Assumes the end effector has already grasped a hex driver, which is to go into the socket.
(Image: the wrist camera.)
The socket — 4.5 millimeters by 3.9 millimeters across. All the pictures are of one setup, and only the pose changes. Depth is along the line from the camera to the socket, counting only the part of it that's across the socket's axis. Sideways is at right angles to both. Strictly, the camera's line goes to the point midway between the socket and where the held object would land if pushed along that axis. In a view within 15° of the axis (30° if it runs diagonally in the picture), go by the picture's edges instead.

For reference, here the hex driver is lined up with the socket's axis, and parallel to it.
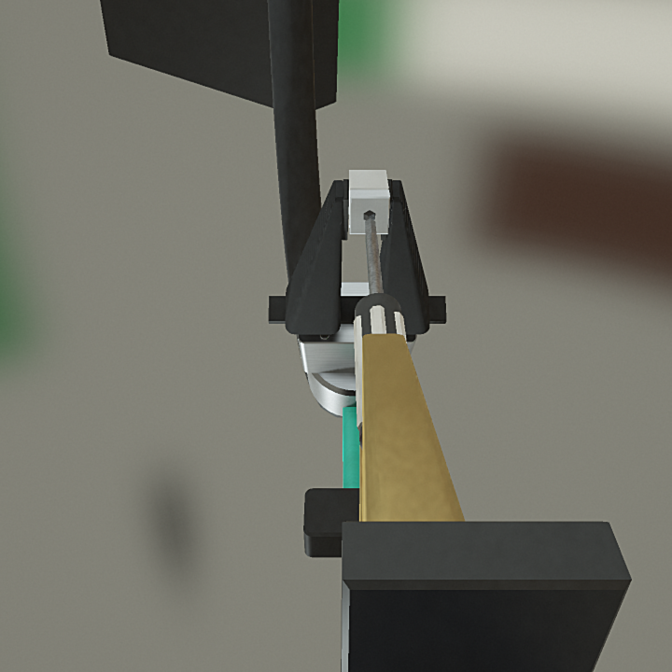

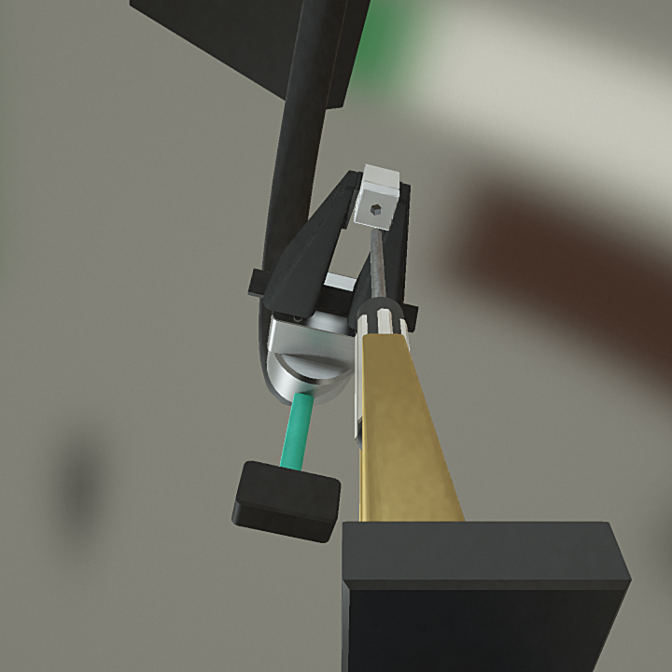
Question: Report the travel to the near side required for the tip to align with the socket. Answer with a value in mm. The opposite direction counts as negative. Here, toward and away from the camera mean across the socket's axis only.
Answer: -1.2
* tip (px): (375, 233)
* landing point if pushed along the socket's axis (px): (377, 206)
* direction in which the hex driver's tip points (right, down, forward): [0.02, -0.56, 0.83]
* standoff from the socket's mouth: 20.4 mm

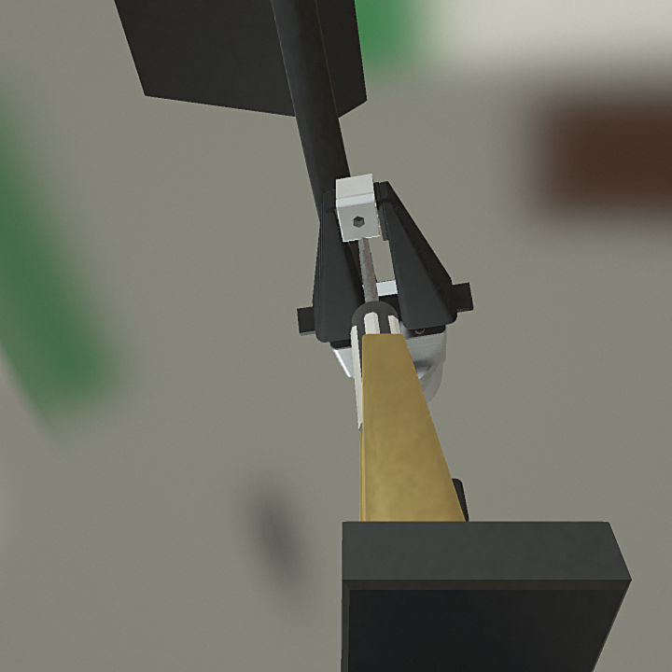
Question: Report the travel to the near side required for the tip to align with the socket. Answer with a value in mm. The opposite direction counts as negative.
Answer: +2.4
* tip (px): (363, 242)
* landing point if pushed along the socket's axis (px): (362, 228)
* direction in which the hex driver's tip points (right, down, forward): [-0.03, -0.53, 0.85]
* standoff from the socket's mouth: 10.0 mm

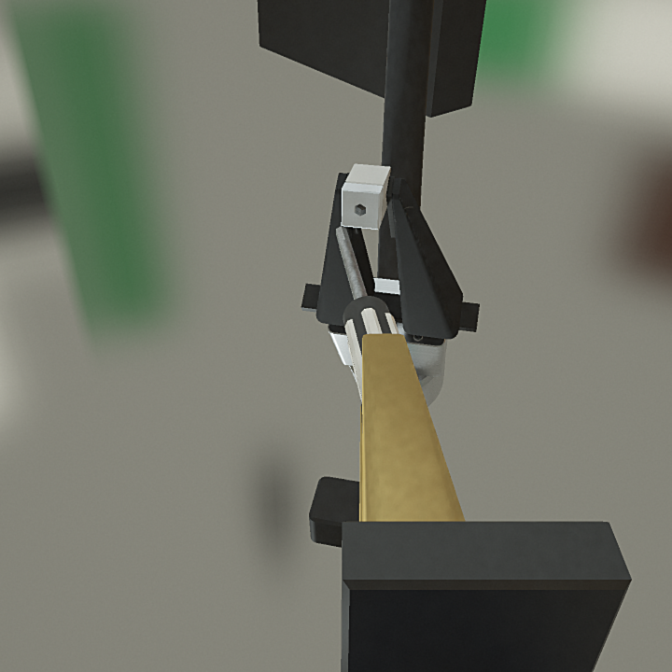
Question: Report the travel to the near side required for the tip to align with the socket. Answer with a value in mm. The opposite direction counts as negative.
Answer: +3.8
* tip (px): (341, 231)
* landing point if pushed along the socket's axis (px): (348, 215)
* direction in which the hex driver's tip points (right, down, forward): [-0.12, -0.56, 0.82]
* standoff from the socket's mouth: 11.7 mm

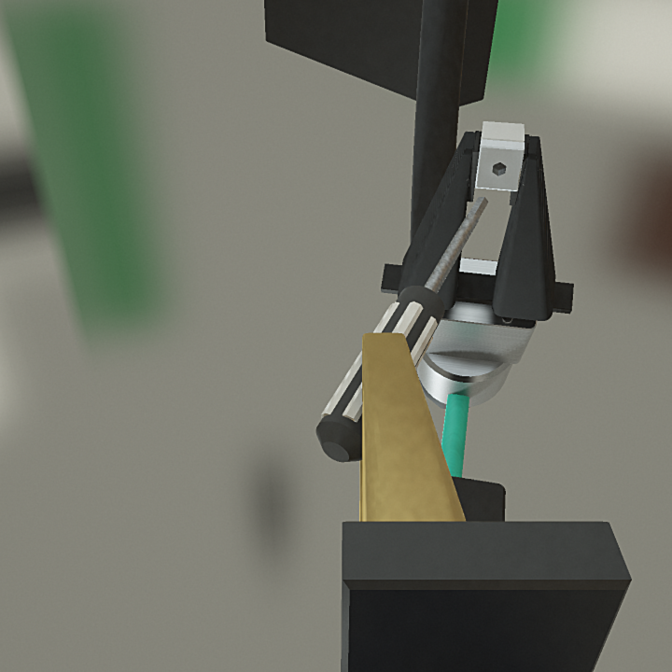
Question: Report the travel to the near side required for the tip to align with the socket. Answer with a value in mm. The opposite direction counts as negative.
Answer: +7.4
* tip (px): (482, 201)
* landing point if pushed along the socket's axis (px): (483, 191)
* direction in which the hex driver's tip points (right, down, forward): [0.44, -0.64, 0.63]
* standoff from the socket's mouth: 7.1 mm

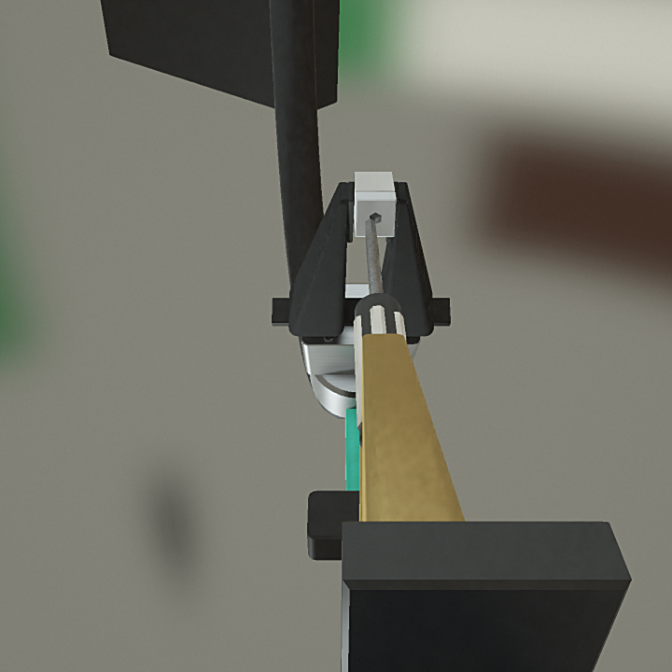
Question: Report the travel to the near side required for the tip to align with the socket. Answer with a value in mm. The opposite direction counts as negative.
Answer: -0.2
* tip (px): (370, 223)
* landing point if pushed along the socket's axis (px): (369, 218)
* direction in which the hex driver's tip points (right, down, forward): [0.00, -0.59, 0.81]
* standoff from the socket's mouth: 3.6 mm

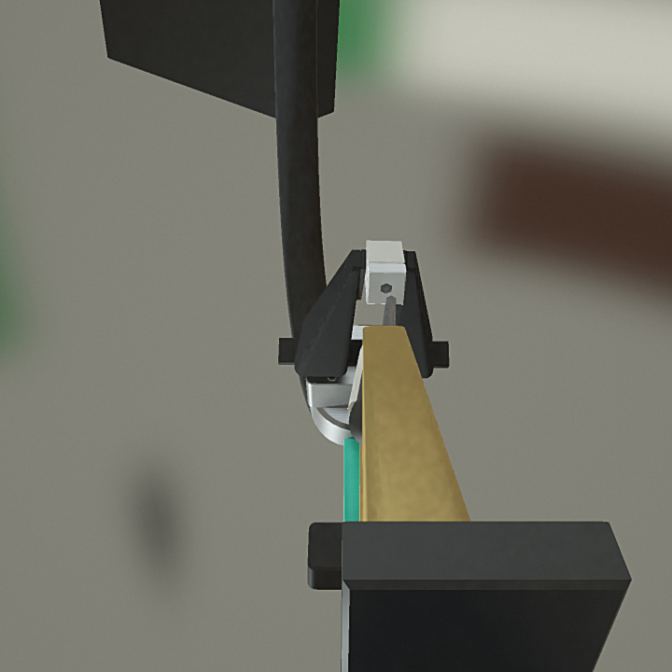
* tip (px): (391, 300)
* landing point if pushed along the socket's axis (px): (389, 288)
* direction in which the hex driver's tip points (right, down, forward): [0.10, -0.30, 0.95]
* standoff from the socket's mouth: 8.0 mm

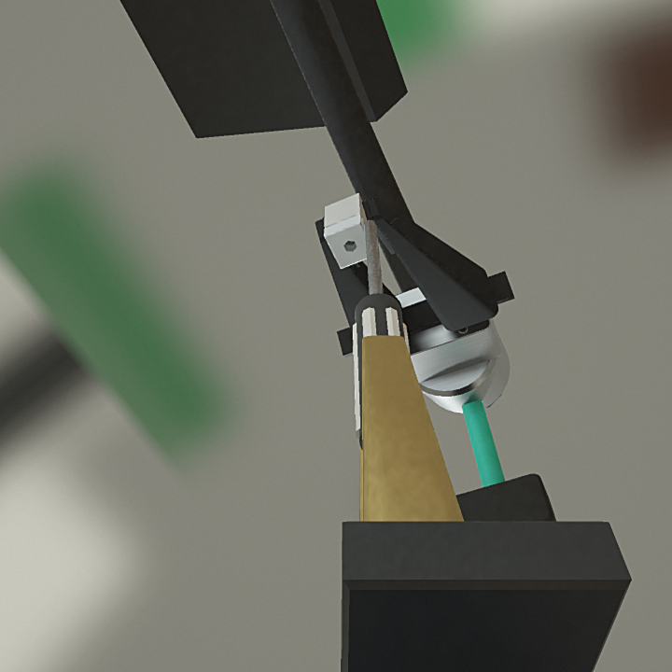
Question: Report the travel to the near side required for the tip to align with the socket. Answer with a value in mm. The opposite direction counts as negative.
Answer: -7.6
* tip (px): (370, 224)
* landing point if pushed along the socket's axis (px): (370, 224)
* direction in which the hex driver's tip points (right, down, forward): [0.00, -0.59, 0.81]
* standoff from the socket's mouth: 0.2 mm
